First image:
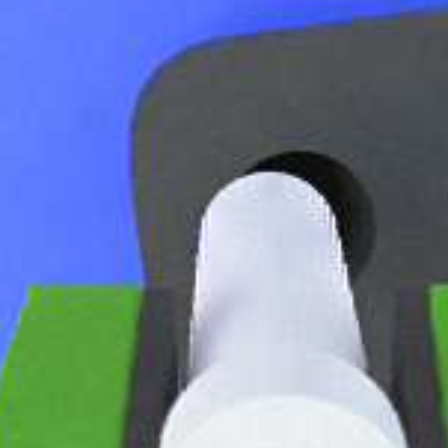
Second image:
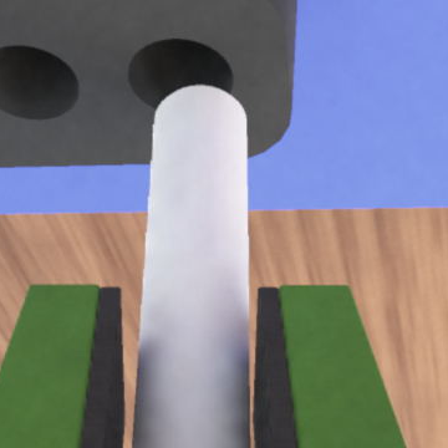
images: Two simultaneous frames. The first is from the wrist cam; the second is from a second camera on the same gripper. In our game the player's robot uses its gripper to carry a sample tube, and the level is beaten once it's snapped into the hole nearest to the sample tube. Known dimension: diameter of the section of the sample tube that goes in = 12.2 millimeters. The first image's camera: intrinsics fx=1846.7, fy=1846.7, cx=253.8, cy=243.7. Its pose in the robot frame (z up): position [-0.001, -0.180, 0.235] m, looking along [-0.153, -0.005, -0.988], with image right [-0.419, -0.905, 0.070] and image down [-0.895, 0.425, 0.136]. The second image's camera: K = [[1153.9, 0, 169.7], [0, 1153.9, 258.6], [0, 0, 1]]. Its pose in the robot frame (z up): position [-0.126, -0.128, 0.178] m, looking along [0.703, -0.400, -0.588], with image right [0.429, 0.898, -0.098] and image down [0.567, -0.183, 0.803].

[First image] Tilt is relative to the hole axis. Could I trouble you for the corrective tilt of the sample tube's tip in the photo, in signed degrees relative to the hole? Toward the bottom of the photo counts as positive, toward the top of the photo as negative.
+6°
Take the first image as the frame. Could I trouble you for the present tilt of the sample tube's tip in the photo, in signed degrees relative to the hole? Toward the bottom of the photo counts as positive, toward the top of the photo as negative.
-6°
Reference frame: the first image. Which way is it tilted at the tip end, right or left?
right
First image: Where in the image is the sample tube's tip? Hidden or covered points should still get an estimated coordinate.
(268,237)
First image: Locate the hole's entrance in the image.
(298,228)
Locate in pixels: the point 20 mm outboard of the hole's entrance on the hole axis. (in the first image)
(321,260)
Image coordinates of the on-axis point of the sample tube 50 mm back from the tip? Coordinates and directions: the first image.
(280,424)
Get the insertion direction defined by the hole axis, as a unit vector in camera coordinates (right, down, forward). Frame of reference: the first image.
[-0.07, -0.14, 0.99]
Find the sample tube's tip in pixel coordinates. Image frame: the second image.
(200,117)
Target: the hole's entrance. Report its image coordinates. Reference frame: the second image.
(180,78)
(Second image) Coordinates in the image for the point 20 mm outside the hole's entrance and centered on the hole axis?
(165,190)
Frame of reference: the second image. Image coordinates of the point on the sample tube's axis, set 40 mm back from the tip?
(193,357)
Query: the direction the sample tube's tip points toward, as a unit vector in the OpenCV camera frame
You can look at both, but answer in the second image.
[0.04, -0.74, 0.67]
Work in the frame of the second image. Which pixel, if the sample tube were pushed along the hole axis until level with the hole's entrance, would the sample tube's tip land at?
(204,80)
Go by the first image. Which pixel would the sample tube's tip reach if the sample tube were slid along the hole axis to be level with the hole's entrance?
(262,227)
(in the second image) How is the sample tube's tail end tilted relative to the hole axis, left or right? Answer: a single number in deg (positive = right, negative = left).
+3
